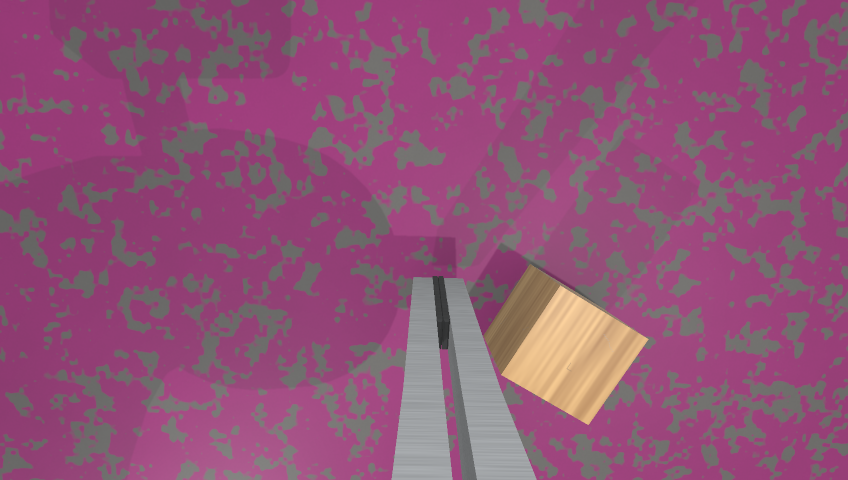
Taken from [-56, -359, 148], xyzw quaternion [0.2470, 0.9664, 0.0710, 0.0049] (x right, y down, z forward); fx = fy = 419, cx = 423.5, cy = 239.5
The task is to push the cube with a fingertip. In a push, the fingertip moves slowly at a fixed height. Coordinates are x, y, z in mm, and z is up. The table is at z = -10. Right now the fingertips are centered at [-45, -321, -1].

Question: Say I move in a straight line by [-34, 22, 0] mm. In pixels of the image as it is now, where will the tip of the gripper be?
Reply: [546, 295]

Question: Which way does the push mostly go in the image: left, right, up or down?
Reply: right

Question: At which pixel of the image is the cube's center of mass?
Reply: [556, 337]

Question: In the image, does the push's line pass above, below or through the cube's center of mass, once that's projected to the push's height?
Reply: Above it

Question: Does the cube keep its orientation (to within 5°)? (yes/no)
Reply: no

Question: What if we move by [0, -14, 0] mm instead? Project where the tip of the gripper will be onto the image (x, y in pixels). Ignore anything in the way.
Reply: [419, 256]

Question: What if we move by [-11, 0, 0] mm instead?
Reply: [463, 274]

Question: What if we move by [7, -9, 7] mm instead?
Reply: [408, 279]

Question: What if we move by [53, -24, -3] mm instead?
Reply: [281, 297]
